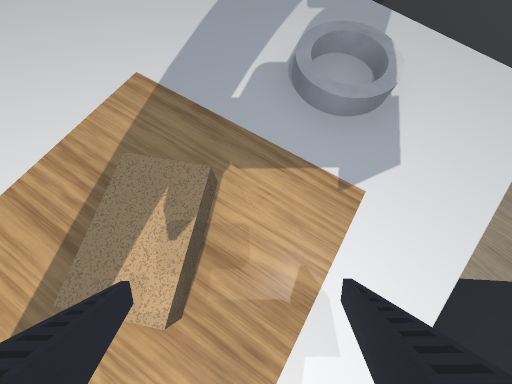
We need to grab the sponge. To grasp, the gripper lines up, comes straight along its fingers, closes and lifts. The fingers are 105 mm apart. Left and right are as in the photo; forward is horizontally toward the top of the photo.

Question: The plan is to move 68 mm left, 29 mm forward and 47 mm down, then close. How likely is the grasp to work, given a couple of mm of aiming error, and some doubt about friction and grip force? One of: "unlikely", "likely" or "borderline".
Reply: likely
